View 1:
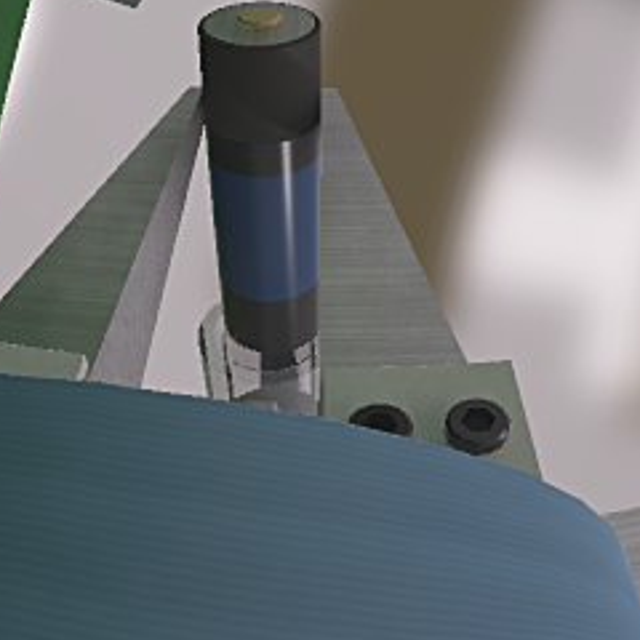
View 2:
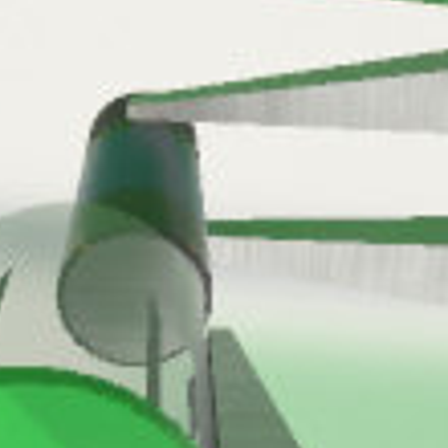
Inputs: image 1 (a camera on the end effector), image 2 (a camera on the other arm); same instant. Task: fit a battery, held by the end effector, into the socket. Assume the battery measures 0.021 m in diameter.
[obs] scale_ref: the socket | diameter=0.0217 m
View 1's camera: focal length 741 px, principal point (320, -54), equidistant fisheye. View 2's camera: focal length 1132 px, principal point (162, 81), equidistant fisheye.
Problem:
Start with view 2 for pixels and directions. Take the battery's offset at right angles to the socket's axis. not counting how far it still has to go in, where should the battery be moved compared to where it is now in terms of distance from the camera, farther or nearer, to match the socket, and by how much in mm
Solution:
nearer, 1 mm
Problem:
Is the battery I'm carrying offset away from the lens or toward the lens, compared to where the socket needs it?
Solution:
It's offset away from the lens.
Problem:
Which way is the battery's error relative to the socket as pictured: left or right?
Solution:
Right
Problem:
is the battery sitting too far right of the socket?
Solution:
yes
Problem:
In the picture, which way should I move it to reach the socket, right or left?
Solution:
left
